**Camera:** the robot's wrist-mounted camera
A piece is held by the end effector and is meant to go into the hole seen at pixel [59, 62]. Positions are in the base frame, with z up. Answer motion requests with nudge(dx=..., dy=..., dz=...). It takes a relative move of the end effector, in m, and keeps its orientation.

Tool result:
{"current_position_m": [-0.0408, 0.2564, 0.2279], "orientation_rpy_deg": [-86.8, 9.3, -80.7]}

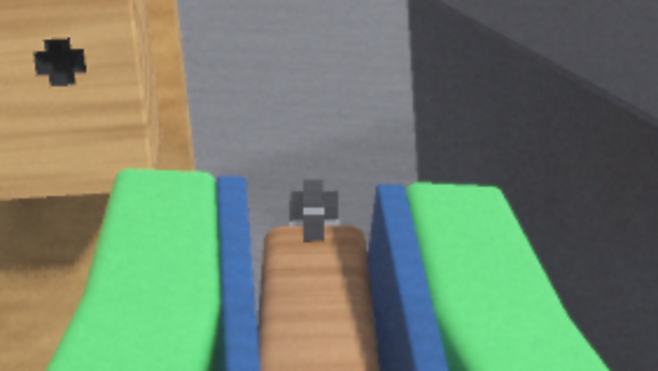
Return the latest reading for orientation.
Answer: [-86.8, 9.3, -80.7]
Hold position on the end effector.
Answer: nudge(dx=0.0000, dy=0.0000, dz=0.0000)
